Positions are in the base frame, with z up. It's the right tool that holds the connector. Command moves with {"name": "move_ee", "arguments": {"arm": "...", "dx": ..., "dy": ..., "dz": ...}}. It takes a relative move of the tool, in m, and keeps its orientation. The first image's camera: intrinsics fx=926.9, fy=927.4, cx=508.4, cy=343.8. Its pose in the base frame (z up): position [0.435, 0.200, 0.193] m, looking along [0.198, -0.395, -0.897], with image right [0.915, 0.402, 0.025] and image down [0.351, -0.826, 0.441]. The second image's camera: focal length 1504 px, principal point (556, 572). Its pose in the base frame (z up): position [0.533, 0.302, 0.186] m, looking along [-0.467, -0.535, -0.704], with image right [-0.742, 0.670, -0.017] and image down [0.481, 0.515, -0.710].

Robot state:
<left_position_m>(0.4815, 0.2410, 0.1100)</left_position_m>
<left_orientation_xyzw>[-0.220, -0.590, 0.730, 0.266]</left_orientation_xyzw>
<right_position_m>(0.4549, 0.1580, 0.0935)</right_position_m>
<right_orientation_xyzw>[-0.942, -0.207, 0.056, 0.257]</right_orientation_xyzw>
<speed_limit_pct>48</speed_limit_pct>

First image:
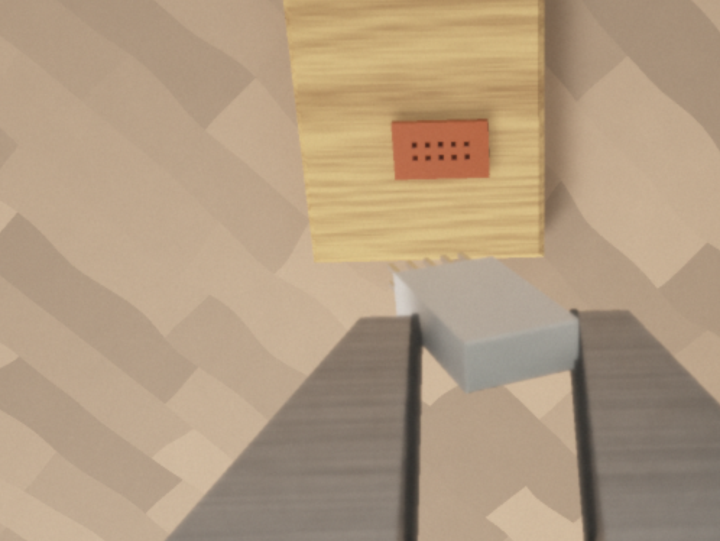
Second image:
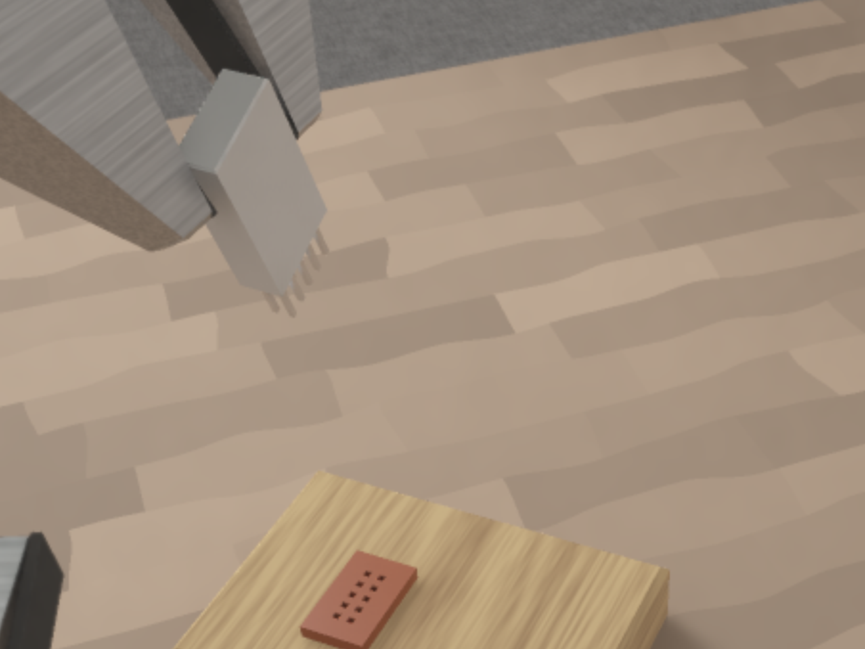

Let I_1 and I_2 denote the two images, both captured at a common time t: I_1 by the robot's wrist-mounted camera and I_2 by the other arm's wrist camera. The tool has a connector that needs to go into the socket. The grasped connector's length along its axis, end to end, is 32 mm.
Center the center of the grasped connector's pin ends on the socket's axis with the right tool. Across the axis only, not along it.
{"name": "move_ee", "arguments": {"arm": "right", "dx": -0.0008, "dy": 0.0009, "dz": 0.0000}}
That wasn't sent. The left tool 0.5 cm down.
{"name": "move_ee", "arguments": {"arm": "left", "dx": 0.0000, "dy": 0.0000, "dz": -0.0050}}
